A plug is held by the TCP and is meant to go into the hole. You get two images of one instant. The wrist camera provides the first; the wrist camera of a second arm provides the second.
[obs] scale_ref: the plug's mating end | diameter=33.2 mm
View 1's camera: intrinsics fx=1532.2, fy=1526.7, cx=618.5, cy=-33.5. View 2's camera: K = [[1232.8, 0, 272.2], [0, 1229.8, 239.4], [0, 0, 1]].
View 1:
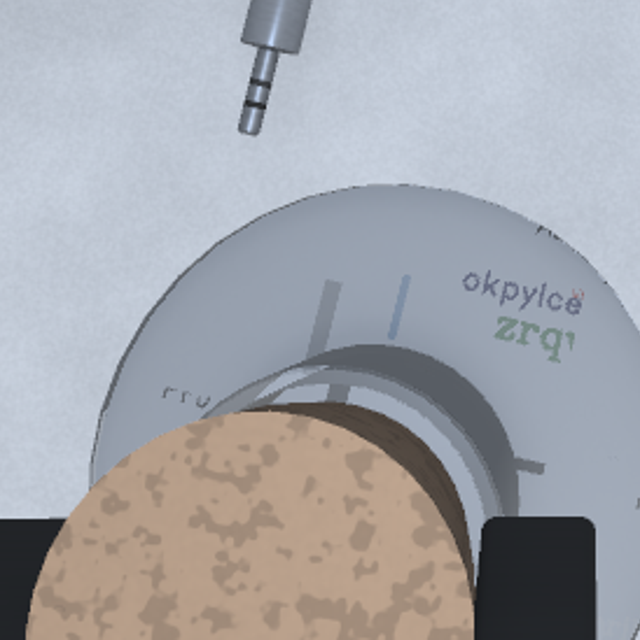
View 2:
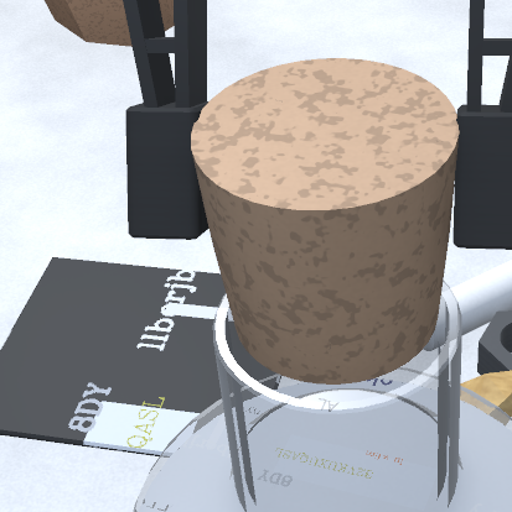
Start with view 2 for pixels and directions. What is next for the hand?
It's lined up and straight, so slide it straight in.
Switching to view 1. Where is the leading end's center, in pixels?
[319, 556]
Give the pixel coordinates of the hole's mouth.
[322, 554]
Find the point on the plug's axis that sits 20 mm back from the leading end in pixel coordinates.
[281, 603]
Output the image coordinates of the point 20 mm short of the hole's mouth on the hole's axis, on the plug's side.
[284, 599]
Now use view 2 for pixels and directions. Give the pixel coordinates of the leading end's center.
[335, 311]
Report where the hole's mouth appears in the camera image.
[336, 319]
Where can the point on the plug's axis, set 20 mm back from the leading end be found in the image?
[328, 204]
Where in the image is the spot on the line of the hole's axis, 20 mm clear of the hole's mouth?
[330, 214]
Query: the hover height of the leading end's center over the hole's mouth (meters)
0.0018 m
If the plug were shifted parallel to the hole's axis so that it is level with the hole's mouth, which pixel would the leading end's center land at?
[336, 320]
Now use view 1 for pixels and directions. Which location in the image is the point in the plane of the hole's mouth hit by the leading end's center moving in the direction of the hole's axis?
[322, 552]
